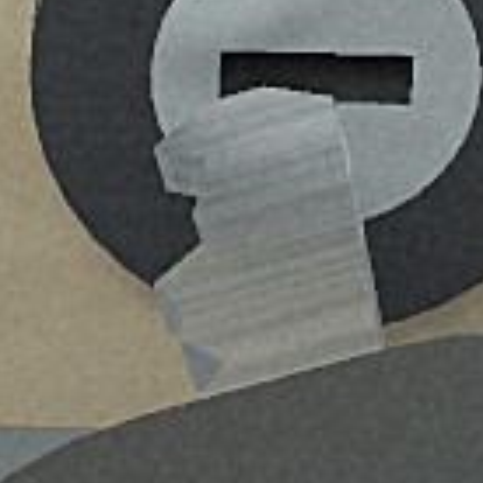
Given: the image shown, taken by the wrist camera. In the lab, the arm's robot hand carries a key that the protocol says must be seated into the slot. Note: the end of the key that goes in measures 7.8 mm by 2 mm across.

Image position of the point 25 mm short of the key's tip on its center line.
[275, 415]
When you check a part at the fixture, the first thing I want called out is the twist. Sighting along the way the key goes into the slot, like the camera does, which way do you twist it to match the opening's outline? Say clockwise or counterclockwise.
clockwise
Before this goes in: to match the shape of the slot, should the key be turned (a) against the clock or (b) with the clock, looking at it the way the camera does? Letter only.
b
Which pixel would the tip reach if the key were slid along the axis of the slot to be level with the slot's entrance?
[240, 85]
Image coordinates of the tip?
[242, 115]
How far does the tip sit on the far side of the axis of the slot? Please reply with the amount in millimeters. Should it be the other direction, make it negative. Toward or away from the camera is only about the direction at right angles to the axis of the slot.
0.1
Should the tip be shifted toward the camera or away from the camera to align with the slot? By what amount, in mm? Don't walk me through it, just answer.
Toward, 0.1 mm
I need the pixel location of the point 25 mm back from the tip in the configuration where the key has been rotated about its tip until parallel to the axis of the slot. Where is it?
[263, 434]
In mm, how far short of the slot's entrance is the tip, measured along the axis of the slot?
3.0 mm
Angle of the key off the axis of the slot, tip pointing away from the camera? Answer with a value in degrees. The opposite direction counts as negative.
1.5
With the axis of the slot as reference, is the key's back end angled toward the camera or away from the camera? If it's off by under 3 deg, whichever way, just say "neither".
neither
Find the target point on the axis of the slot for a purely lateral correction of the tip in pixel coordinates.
[319, 107]
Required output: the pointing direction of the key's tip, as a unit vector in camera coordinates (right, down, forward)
[0.00, -0.27, 0.96]
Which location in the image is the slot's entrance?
[315, 77]
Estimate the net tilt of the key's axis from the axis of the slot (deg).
1.8 deg
